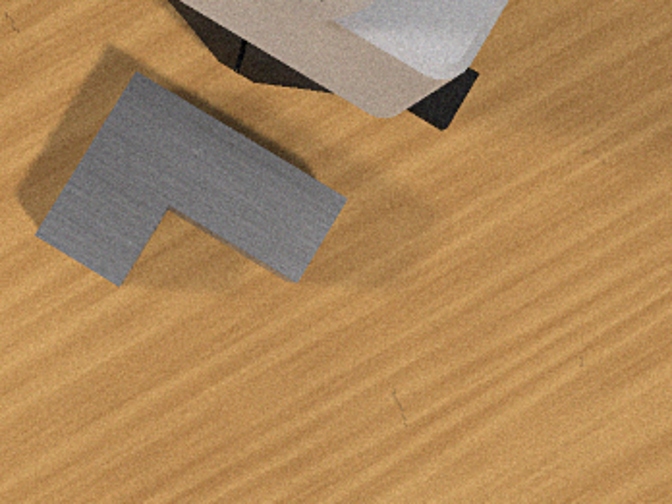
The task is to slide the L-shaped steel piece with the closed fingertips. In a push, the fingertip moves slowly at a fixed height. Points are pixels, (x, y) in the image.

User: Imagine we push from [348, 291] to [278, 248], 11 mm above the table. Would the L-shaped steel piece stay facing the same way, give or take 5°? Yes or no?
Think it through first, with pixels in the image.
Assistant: In the image, it goes mostly left.
The center of mass is at [183, 191].
The push's line passes through the center of mass.
Pushing left, through the center of mass, slides it with almost no turn.
Answer: Yes
